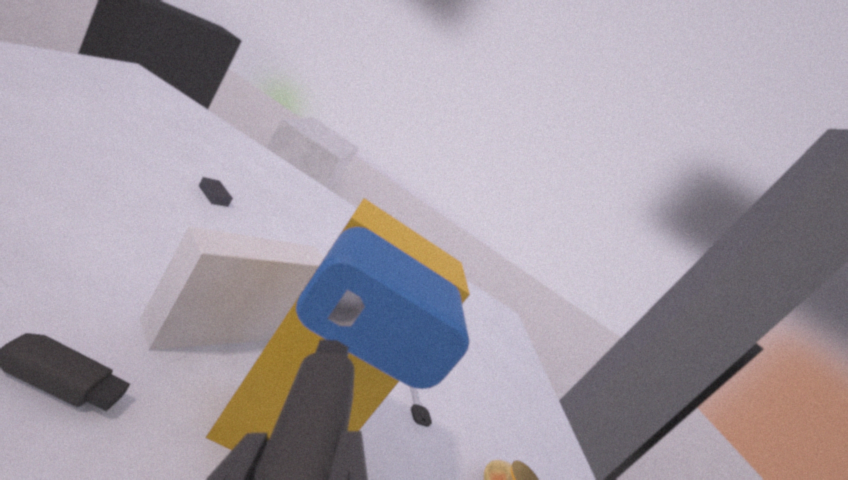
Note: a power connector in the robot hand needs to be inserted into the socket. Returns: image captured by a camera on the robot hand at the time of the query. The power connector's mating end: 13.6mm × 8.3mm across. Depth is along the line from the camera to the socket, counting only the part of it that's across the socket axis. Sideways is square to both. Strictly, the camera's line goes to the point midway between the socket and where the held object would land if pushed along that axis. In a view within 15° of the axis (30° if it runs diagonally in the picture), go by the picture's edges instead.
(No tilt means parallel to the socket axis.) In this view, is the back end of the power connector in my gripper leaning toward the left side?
No

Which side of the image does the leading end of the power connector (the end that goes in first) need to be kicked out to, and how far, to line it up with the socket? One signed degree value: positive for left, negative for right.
-2.0°

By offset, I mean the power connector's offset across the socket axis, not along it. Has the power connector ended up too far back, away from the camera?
Yes

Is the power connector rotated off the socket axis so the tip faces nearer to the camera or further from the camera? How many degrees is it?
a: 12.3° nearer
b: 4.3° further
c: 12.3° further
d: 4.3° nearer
b

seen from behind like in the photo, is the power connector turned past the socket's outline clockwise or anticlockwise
anticlockwise

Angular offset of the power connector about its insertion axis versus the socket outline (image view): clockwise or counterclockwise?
counterclockwise

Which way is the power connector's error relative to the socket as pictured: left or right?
Right

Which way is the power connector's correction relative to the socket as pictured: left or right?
Left
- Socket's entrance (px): (347,310)
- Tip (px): (333,360)
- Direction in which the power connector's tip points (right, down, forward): [-0.07, -0.26, 0.96]
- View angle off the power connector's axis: 33.4°
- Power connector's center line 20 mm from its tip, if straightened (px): (316,409)
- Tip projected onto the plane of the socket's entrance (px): (349,315)
